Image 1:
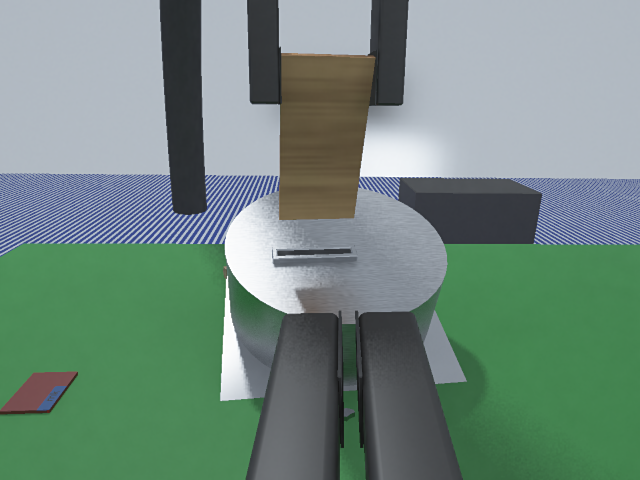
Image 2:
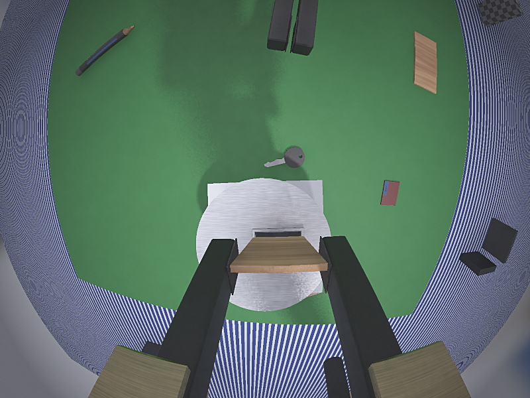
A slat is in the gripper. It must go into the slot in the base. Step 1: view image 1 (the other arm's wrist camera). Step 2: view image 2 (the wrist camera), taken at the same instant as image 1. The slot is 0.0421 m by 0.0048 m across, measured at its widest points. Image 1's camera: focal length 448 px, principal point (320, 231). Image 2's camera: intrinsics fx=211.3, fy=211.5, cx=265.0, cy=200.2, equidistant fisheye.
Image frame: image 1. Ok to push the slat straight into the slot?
Yes. It's lined up and straight, so slide it straight in.
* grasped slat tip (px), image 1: (316, 217)
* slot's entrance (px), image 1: (314, 251)
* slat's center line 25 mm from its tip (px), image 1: (319, 177)
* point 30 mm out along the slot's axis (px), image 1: (318, 207)
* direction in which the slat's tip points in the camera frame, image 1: [-0.06, 0.80, 0.60]
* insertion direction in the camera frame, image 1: [-0.06, 0.80, 0.60]
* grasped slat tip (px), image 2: (278, 238)
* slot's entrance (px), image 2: (278, 234)
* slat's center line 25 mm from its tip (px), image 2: (278, 244)
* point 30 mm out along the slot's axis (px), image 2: (278, 239)
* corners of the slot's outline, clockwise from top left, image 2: (255, 232), (301, 231), (301, 236), (255, 237)
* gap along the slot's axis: 23 mm
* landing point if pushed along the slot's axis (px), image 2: (278, 235)
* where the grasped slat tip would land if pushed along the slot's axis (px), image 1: (314, 250)
